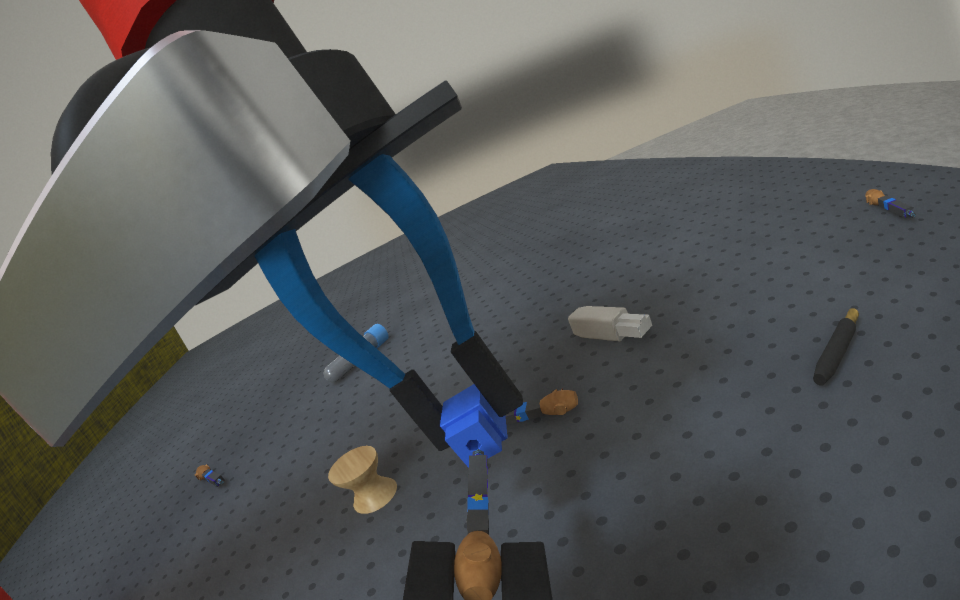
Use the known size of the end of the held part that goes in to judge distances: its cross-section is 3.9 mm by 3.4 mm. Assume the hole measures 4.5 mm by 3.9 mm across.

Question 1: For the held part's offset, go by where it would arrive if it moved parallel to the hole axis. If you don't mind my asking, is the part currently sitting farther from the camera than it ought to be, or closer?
closer

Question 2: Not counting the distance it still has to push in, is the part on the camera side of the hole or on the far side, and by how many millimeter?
On the camera side, 0.8 mm.

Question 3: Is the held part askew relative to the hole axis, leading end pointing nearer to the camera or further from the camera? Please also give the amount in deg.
0°
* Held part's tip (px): [478, 454]
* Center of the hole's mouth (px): [473, 445]
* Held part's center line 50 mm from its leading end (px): [477, 586]
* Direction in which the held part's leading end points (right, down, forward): [0.00, -0.27, 0.96]
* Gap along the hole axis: 0.0057 m
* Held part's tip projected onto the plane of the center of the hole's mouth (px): [478, 443]
